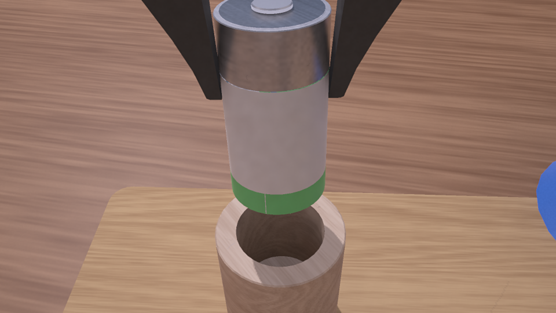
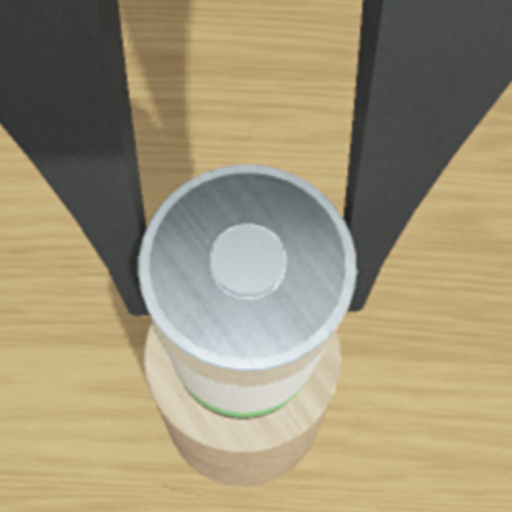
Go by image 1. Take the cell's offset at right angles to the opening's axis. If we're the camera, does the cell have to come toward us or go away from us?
toward us
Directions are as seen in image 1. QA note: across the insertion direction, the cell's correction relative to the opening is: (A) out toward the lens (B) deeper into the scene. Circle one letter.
A
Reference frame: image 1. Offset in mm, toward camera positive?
-3.2 mm
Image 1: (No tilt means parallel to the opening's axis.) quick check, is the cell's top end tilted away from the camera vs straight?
yes
